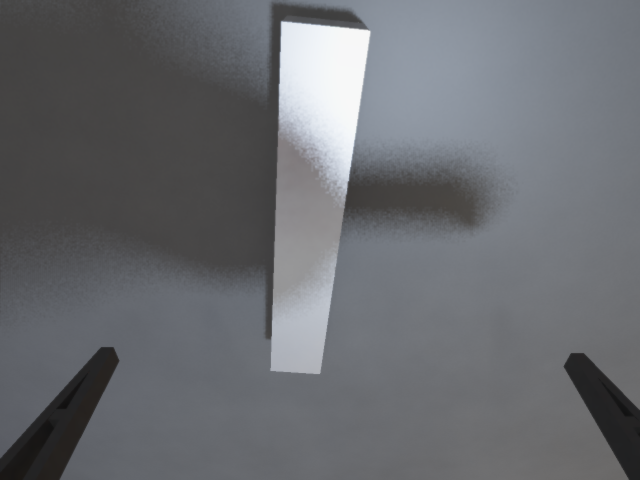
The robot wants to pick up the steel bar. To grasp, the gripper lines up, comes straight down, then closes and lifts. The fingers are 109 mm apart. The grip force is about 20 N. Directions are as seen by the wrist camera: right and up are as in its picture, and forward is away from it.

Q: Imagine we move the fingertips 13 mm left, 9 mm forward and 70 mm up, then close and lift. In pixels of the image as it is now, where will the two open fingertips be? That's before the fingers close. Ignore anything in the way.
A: (84, 82) and (496, 85)

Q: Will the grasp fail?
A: No.

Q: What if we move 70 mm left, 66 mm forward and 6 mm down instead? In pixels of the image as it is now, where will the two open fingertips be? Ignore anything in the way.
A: (28, 321) and (293, 324)
